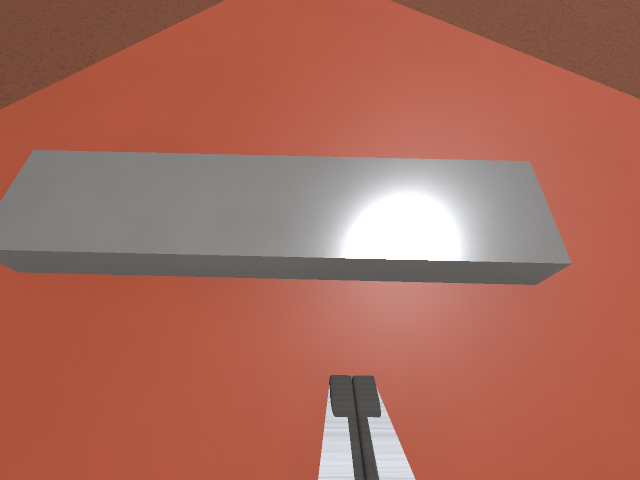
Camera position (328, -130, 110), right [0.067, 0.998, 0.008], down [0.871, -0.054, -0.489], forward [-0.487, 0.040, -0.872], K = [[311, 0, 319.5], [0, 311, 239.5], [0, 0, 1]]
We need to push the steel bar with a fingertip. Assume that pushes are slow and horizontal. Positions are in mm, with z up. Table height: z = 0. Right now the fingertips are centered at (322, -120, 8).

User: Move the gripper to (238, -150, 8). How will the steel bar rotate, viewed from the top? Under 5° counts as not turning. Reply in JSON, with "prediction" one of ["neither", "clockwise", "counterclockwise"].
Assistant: {"prediction": "neither"}
